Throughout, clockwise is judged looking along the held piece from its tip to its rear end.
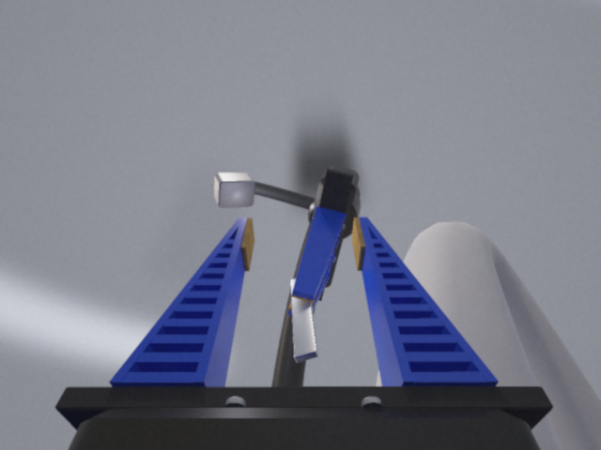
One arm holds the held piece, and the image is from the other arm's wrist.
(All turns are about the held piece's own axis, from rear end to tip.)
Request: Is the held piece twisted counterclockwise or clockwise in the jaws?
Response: Counterclockwise
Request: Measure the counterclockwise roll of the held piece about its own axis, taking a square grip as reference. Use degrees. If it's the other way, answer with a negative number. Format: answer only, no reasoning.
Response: 27
